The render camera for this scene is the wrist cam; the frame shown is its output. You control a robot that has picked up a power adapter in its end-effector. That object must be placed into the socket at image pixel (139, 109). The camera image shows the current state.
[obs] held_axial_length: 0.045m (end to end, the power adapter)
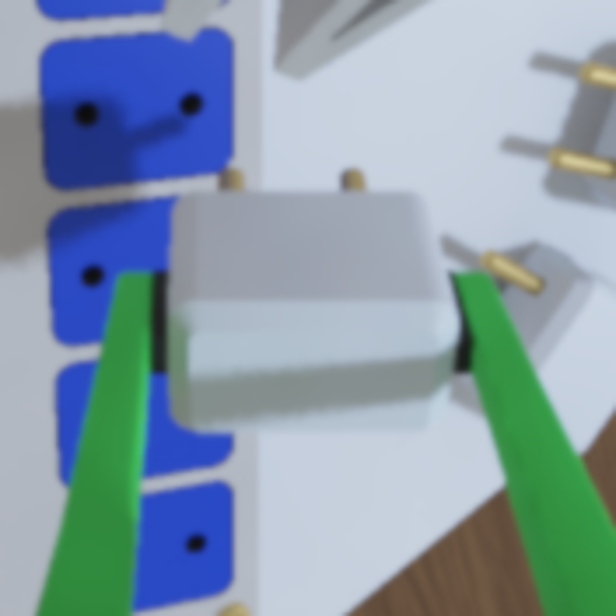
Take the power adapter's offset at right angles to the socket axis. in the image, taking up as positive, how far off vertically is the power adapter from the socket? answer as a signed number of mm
-2.4 mm
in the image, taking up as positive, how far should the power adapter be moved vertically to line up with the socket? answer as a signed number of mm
+2.4 mm
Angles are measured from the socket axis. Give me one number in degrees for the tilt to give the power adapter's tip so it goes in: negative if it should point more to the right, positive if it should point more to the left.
+16°
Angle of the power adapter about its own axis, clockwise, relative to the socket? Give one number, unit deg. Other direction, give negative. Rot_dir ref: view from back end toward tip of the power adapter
-2
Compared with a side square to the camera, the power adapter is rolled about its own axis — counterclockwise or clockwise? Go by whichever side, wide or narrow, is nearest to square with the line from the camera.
Clockwise
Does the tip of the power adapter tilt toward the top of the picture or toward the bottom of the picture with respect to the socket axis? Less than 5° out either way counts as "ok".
Up
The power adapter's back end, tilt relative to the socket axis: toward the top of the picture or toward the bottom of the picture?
Down
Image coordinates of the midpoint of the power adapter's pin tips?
(291, 176)
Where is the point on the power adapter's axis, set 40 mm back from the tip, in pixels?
(309, 356)
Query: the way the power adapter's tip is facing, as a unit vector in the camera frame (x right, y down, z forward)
[0.00, -0.52, 0.86]
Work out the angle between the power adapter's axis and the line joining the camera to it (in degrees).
36°
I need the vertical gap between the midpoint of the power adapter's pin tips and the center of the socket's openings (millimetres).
31.7 mm
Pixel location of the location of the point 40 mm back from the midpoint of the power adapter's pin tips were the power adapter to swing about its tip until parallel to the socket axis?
(397, 288)
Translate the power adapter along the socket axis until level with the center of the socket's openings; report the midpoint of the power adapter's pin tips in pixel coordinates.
(232, 113)
